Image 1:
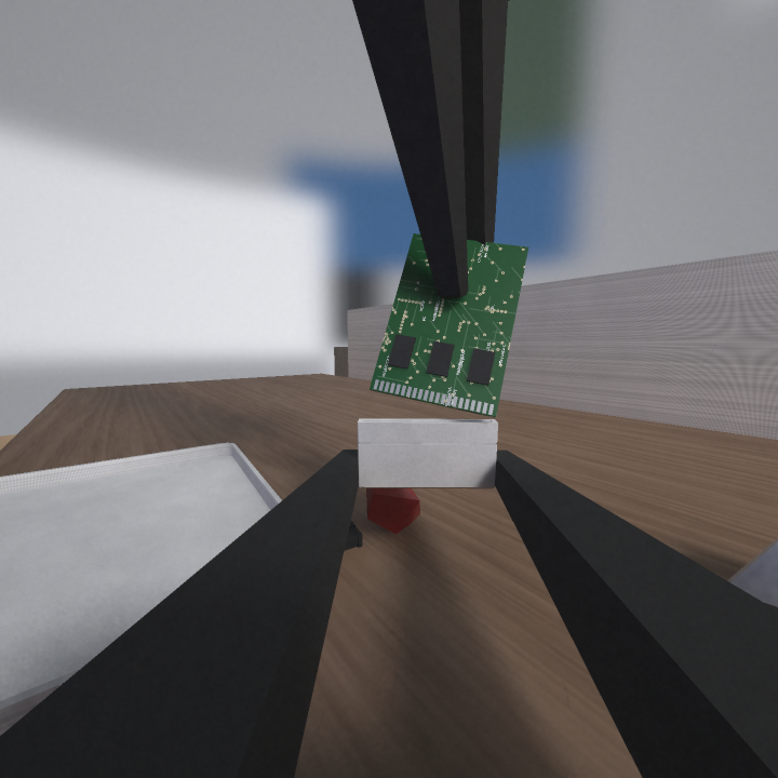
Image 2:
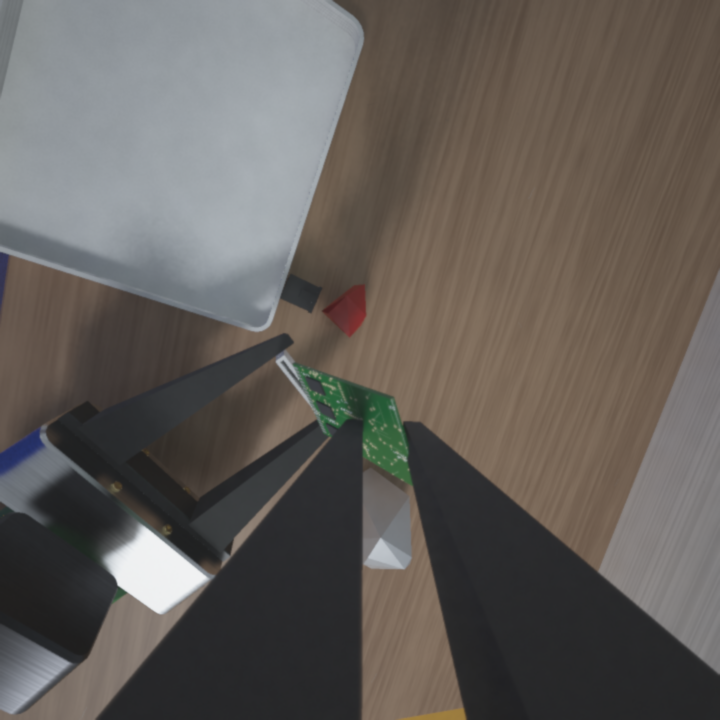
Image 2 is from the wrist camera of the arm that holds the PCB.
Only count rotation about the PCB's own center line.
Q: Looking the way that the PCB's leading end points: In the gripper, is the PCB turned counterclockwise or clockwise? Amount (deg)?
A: 25° counterclockwise
